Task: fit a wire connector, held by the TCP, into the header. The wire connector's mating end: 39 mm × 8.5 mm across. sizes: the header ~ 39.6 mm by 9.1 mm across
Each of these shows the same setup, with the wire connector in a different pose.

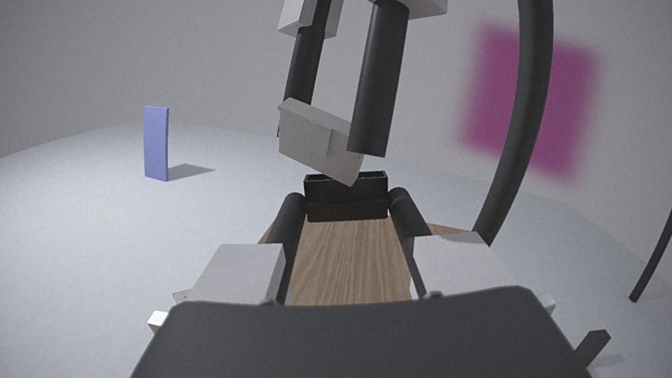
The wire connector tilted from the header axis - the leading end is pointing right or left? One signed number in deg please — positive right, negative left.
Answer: -11
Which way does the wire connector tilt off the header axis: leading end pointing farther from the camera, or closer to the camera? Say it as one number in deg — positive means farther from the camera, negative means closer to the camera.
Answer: 29
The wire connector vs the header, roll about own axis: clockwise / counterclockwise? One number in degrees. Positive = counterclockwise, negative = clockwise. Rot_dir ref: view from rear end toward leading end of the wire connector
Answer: -24
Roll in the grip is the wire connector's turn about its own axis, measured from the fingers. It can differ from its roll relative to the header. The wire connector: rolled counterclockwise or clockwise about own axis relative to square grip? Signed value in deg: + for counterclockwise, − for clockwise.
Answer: 23
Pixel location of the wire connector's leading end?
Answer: [317, 163]
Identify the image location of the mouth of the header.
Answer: [345, 175]

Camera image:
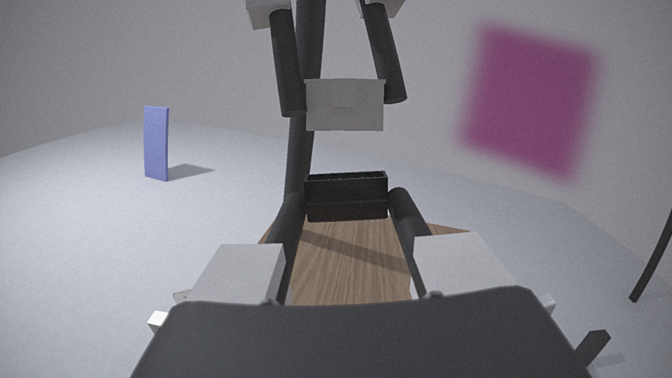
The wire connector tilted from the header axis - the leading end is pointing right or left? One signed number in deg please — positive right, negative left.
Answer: -3
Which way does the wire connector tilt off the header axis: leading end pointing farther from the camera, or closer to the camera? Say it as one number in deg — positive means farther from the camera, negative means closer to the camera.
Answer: -5
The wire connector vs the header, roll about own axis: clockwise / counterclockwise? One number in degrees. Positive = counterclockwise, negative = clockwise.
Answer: 0
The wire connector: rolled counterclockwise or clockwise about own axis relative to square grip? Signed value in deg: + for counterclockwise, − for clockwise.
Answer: -11
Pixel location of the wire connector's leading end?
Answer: [344, 130]
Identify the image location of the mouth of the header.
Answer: [345, 175]
